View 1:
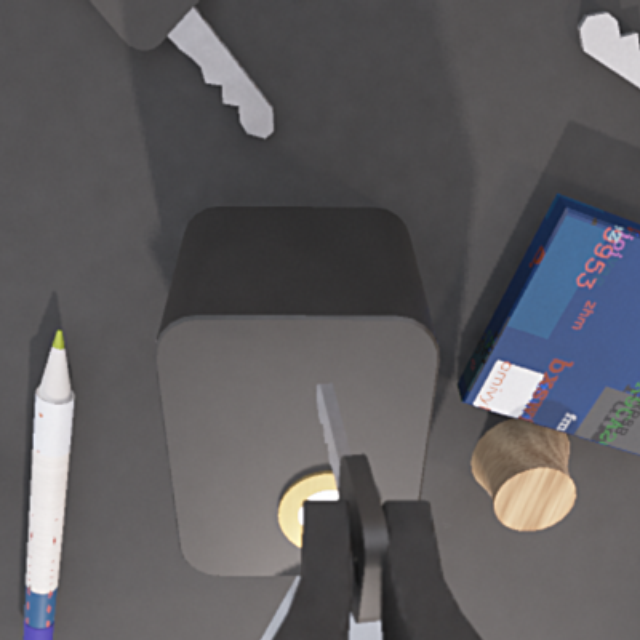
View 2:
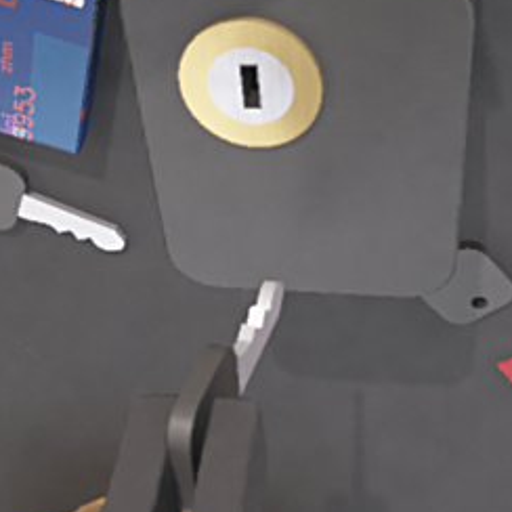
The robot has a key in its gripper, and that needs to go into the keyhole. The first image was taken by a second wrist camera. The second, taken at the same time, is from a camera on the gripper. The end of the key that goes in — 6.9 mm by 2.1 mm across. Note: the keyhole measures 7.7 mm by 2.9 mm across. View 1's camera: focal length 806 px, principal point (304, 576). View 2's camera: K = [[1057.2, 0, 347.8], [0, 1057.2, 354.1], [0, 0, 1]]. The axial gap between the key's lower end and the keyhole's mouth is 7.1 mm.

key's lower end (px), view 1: (322, 389)
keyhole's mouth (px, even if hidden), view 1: (330, 515)
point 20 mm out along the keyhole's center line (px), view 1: (333, 583)
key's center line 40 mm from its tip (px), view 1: (366, 567)
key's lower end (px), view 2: (276, 286)
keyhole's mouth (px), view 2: (250, 86)
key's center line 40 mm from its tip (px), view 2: (194, 454)
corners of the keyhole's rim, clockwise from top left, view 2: (238, 63), (257, 64), (262, 109), (243, 108)
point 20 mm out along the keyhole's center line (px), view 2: (226, 168)
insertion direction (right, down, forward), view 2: [0.10, -0.72, 0.68]
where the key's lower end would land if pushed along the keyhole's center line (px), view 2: (282, 258)
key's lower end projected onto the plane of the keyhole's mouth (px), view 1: (321, 368)
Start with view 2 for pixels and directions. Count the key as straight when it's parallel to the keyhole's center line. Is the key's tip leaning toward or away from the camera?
It's leaning away from the camera.
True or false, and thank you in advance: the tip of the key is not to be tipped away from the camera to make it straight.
True
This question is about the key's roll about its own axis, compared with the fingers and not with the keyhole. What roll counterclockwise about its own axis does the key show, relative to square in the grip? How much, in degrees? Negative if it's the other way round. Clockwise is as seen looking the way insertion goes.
-1
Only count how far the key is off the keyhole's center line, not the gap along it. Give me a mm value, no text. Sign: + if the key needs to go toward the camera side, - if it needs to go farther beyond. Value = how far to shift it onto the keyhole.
32
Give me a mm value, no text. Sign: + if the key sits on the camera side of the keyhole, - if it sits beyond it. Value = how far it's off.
-32
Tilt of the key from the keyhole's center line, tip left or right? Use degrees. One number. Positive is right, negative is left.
9
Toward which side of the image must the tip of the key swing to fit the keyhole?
Left
